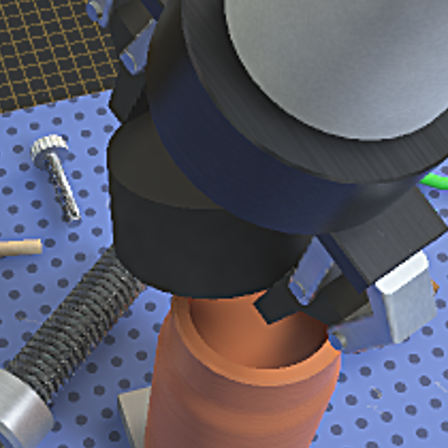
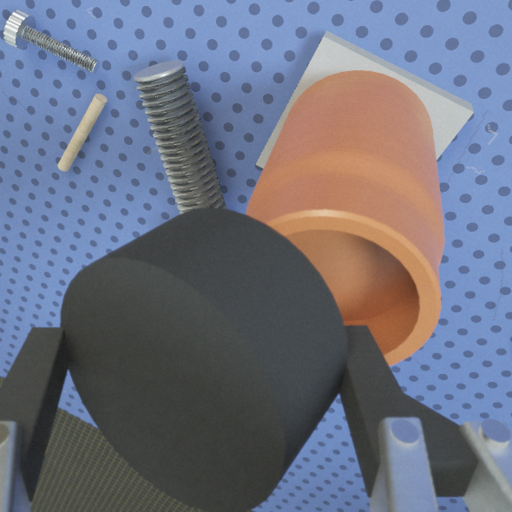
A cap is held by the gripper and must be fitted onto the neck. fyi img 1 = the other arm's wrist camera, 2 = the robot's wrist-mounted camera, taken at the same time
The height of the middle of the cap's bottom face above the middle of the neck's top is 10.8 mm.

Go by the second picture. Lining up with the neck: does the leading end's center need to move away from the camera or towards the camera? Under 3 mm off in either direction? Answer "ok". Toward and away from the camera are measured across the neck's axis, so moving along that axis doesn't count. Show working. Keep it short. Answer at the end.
The second picture: leading end at [234, 319], neck at [328, 300]
The first picture: leading end at [214, 236], neck at [261, 304]
Let g be the gap along the axis, d the offset away from the second picture's camera, and s the offset to the right in the second picture
s ≈ -19.2 mm
In the second picture it looks 8.2 mm out along the axis: 0.65 g + 0.75 d + 0.08 s = 8.2
In the first picture it looks 14.3 mm out along the axis: 0.55 g - 0.63 d - 0.56 s = 14.3
Solving: g = 10.7 mm, d = 3.7 mm
So: Towards

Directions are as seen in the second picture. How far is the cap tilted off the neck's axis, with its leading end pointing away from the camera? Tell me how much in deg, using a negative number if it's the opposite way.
5

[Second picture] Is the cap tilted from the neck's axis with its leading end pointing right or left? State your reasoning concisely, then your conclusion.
Leading end at [234, 319]
20 mm back along its center line: [180, 368]
If it were straight, that would be at [209, 389]
The difference has a component of 33.4 px left
At about 5.08 px/mm, that's 33.4 / 5.08 = 6.6 mm
Its back end leans asin(6.6 / 20) = 19° that way, so its leading end points right
So: Right
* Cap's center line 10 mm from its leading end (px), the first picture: [214, 204]
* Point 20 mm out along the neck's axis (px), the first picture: [273, 262]
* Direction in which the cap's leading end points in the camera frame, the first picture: [0.09, 0.73, 0.68]
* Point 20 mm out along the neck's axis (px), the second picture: [317, 365]
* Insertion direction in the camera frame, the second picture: [0.29, -0.50, 0.82]
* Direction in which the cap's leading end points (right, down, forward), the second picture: [0.57, -0.32, 0.75]
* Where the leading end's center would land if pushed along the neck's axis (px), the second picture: [246, 289]
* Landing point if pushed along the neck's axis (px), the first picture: [209, 259]

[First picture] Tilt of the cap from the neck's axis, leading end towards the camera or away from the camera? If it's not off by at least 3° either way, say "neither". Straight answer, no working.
Towards
